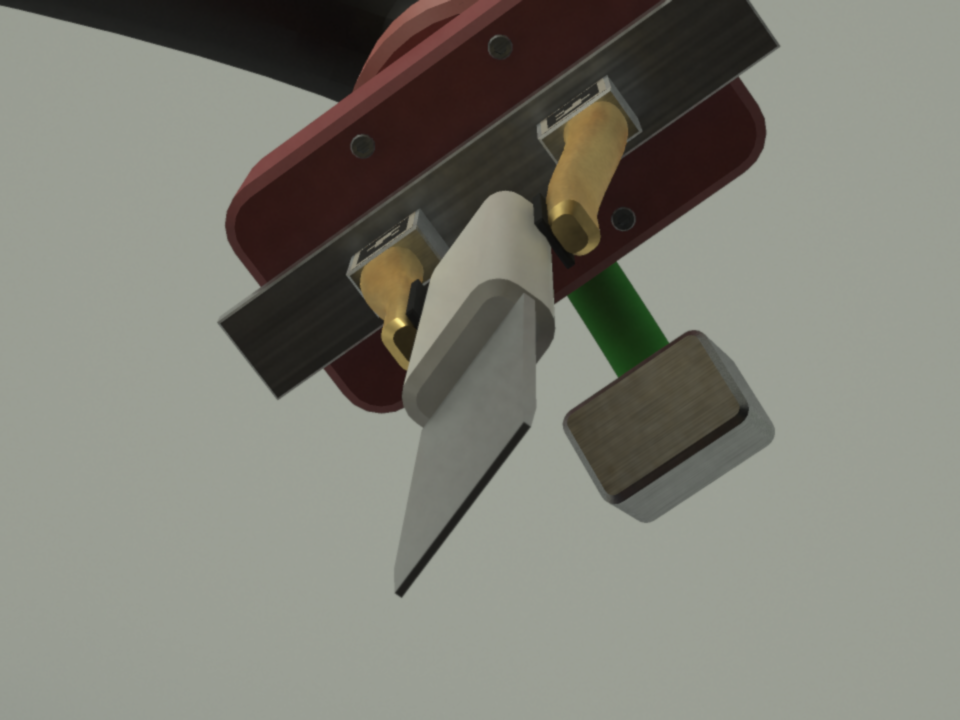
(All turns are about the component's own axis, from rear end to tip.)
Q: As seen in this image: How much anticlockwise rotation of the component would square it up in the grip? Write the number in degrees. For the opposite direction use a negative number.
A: -18
